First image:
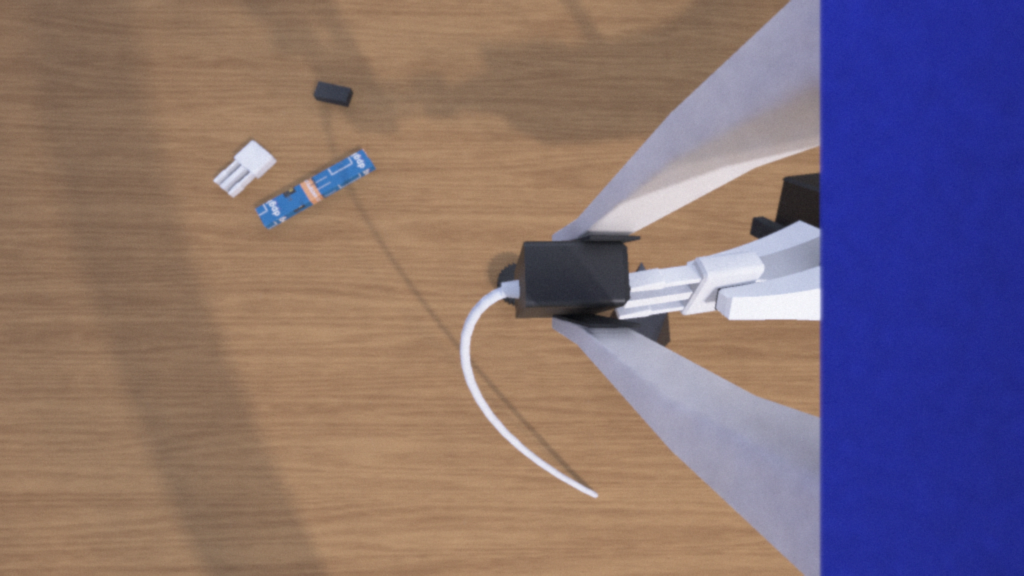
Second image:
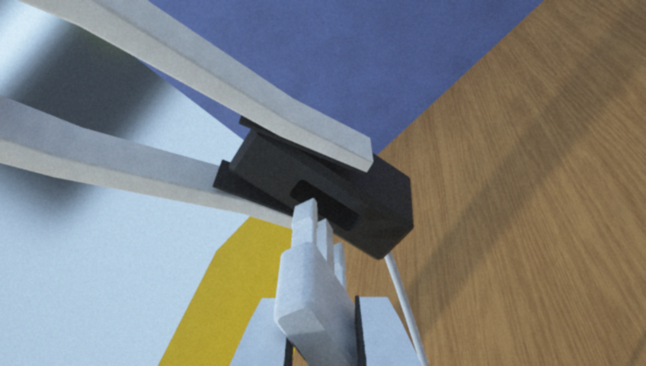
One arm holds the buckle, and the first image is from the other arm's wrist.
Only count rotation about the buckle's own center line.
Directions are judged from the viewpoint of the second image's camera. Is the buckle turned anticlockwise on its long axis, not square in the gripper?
Yes
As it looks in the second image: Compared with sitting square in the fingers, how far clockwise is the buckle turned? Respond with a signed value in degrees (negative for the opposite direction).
-27
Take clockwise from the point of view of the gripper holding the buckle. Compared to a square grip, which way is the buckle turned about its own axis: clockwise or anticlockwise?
Anticlockwise
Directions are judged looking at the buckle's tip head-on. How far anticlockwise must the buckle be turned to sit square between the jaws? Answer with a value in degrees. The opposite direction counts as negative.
27
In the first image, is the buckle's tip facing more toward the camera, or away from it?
Toward
